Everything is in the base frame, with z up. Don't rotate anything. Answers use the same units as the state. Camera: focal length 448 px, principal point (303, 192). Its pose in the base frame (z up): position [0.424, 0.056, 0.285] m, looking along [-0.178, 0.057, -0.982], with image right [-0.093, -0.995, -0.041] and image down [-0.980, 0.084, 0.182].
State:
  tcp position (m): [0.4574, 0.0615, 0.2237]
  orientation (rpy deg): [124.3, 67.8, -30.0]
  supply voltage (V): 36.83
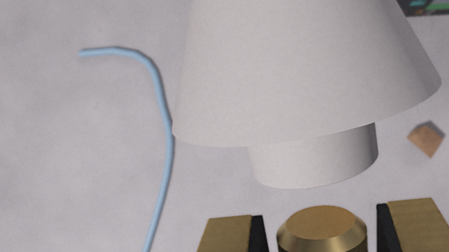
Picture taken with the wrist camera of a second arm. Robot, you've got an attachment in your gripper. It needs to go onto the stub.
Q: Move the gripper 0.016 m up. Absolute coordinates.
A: [0.4574, 0.0615, 0.2397]

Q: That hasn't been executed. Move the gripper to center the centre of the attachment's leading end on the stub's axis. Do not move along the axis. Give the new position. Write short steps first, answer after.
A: Now at [0.4574, 0.0615, 0.2237]
Move by [0.0000, 0.0001, 0.0000]
x: 0.4574 + 0.0000 = 0.4574
y: 0.0615 + 0.0001 = 0.0616
z: 0.2237 + 0.0000 = 0.2237
=> [0.4574, 0.0616, 0.2237]
